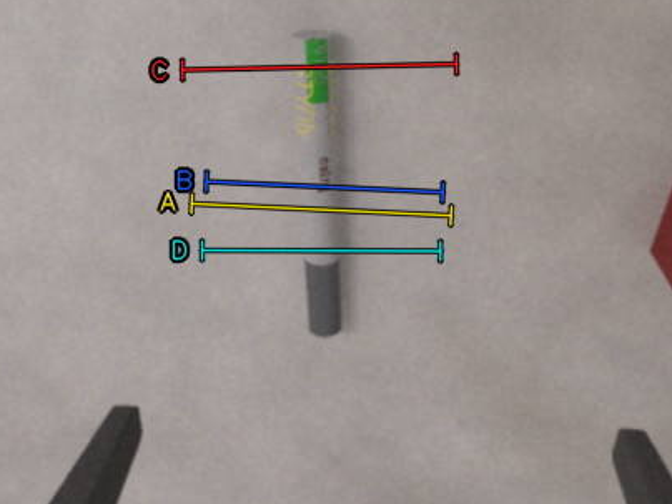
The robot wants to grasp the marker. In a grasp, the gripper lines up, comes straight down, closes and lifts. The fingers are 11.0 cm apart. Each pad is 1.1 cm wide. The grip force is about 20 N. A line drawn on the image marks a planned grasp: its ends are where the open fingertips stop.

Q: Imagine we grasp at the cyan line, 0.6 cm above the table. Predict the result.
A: It's held firmly, and lifts cleanly.
